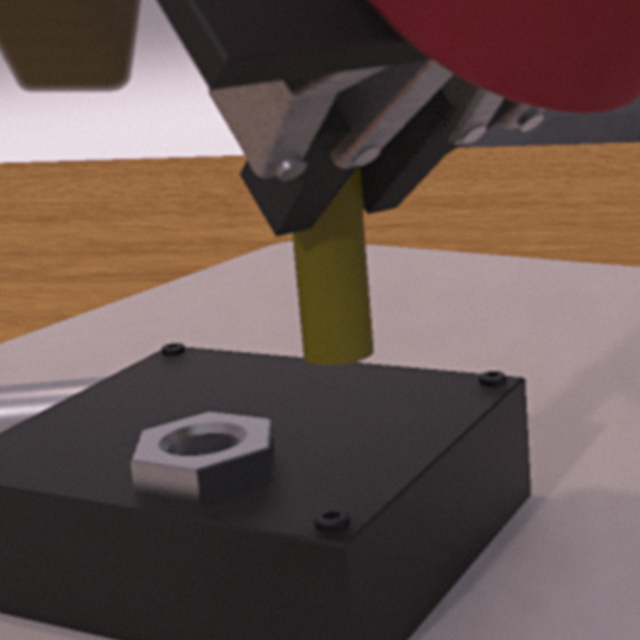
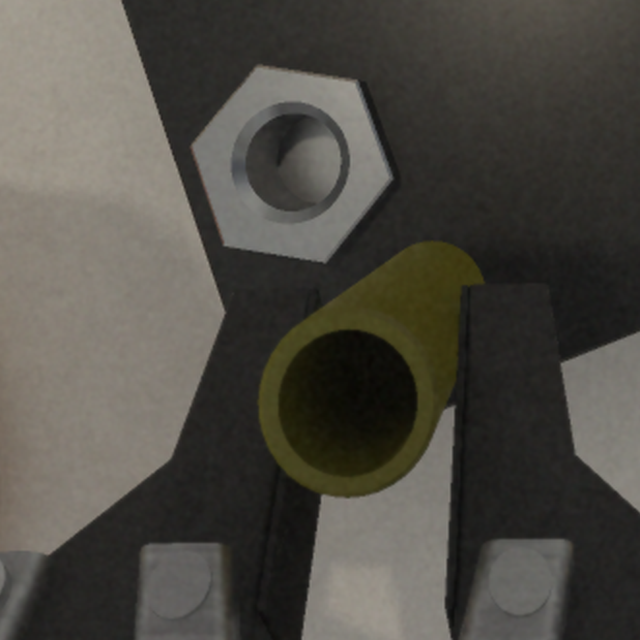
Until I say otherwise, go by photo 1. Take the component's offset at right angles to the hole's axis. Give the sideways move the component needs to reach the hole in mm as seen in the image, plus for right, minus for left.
-26.8 mm
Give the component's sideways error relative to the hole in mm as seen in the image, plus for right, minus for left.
+26.8 mm
